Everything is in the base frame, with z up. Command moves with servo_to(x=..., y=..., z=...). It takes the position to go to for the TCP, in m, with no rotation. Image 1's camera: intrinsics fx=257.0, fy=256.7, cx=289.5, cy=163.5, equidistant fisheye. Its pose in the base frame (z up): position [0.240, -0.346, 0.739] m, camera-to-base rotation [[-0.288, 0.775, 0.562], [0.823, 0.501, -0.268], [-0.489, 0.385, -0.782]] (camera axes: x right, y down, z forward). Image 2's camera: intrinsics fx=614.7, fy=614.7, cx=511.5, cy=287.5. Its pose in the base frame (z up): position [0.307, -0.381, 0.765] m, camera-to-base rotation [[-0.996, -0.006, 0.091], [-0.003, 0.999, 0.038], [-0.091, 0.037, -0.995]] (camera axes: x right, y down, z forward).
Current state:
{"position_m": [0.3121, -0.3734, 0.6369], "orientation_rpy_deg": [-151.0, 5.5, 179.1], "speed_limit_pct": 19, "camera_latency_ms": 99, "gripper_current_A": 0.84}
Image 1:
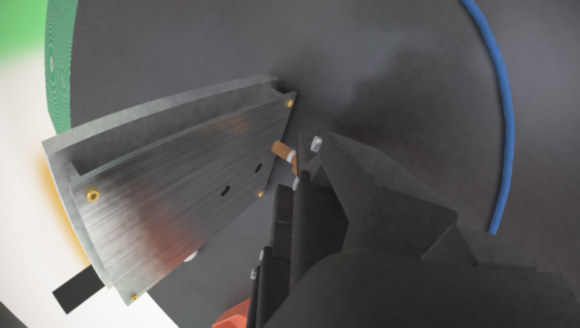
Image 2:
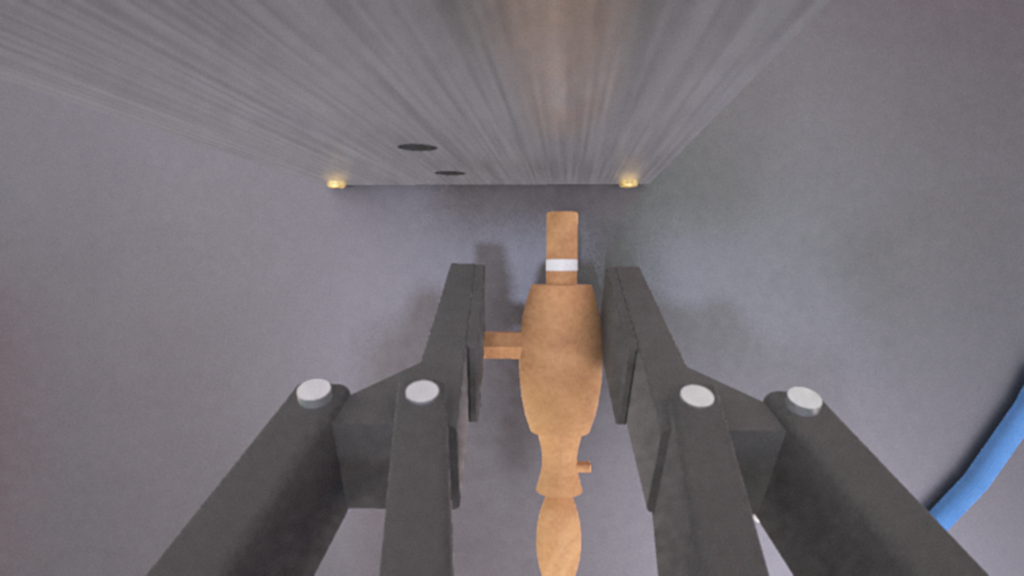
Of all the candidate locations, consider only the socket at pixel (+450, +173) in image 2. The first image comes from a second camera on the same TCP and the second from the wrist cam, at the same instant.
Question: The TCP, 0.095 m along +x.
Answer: servo_to(x=0.4071, y=-0.3734, z=0.6369)

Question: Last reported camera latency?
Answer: 99 ms
